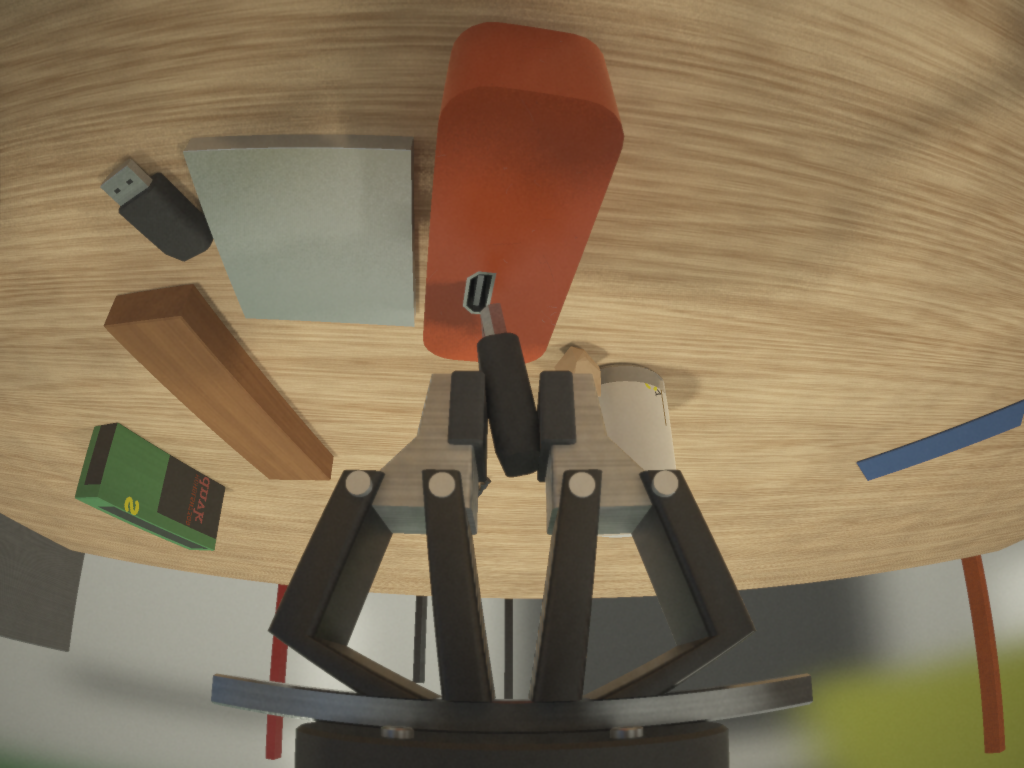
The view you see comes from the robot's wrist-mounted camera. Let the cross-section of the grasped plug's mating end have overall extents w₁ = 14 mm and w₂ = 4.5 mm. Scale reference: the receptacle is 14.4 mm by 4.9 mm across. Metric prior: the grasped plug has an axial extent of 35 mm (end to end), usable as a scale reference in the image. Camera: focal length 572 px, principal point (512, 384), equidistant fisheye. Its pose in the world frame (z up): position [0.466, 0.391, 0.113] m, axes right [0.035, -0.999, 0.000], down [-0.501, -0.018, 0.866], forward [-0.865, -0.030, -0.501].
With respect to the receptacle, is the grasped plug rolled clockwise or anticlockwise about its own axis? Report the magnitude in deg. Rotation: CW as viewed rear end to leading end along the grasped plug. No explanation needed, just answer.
anticlockwise, 9°
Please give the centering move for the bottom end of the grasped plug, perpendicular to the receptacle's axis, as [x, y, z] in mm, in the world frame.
[0.5, 3.1, 0.0]
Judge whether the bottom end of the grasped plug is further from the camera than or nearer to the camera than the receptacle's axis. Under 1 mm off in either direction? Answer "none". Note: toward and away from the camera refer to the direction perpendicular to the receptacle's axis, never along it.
none
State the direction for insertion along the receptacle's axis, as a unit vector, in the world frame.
[0.00, 0.00, -1.00]
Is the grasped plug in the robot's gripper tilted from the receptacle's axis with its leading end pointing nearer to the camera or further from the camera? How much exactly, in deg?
nearer, 1°
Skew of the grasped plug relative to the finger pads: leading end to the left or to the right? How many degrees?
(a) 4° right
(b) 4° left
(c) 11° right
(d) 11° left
d
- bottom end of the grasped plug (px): (490, 321)
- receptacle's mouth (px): (478, 293)
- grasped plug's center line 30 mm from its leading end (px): (517, 440)
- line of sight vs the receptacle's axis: 51°
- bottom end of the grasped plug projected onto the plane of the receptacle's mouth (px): (491, 295)
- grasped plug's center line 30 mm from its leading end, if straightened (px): (487, 442)
